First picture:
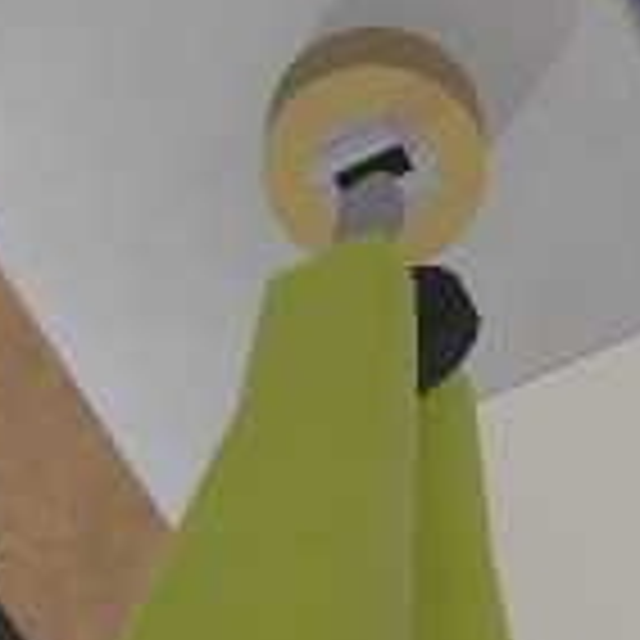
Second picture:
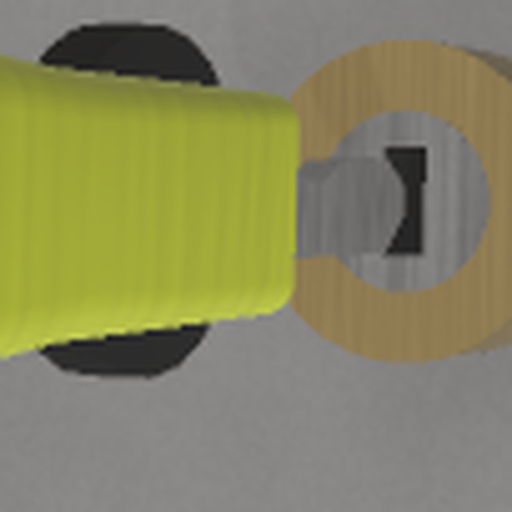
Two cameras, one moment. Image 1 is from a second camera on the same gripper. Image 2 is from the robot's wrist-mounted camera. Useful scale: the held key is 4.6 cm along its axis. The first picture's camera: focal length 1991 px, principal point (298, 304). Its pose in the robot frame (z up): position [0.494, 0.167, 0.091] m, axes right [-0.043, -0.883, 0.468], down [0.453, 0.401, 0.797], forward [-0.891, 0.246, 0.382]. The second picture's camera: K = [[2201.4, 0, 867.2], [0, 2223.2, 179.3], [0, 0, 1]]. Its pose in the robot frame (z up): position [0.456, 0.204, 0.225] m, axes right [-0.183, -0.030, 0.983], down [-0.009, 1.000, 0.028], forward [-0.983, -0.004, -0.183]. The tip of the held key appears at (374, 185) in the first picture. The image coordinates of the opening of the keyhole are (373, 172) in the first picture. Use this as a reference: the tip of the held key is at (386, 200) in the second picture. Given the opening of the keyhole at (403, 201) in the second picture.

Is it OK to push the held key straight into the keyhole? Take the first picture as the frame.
Yes. It's lined up and straight, so guide it straight in.
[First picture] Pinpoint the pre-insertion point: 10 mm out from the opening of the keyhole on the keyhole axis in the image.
(372, 211)
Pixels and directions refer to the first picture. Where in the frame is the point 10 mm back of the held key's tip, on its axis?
(372, 226)
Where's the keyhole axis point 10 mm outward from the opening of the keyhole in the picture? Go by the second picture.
(347, 201)
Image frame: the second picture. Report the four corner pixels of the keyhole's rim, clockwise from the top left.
(384, 145), (426, 146), (423, 257), (381, 255)
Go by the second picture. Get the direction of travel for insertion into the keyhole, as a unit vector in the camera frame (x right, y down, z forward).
[0.18, 0.01, 0.98]
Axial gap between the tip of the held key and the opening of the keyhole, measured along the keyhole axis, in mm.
3.4 mm
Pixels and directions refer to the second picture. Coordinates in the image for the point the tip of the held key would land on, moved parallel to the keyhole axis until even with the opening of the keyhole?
(405, 200)
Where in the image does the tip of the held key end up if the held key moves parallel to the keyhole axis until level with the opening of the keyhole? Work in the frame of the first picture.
(374, 172)
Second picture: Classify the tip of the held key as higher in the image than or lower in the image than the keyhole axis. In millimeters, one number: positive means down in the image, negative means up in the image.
0.0
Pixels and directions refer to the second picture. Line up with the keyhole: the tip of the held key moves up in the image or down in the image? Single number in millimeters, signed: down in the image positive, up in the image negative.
0.0
